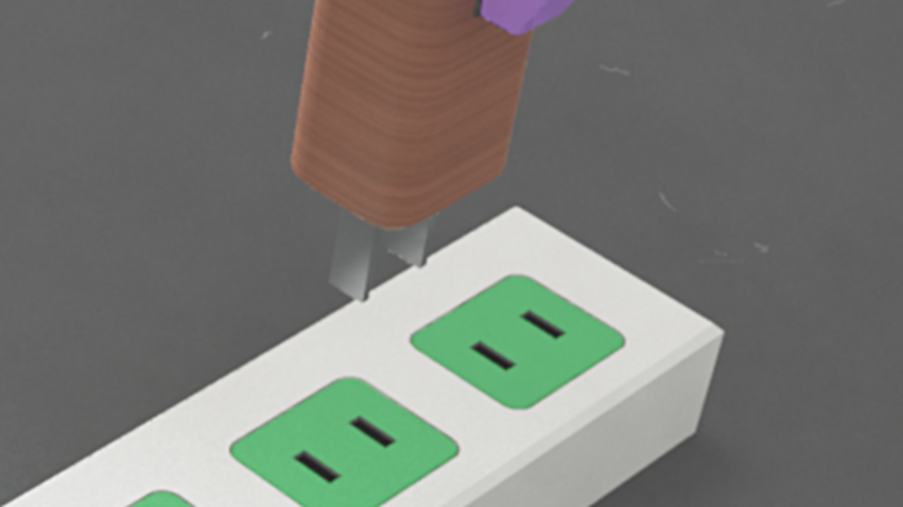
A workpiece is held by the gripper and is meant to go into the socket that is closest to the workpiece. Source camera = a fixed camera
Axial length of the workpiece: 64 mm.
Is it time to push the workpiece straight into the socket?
Yes. It's lined up and straight, so push it straight in.

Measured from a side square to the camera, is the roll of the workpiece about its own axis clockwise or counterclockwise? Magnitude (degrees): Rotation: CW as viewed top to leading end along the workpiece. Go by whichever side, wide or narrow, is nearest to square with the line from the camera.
Clockwise, 35°

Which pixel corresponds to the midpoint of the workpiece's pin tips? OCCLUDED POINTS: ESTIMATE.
(377, 275)

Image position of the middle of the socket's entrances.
(345, 449)

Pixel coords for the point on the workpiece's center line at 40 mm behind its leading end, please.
(420, 40)

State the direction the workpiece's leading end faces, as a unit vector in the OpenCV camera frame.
[-0.07, 0.77, 0.63]

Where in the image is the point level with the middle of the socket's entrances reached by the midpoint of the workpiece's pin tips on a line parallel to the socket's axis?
(345, 448)

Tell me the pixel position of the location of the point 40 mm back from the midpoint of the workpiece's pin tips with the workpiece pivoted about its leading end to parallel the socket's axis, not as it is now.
(421, 40)
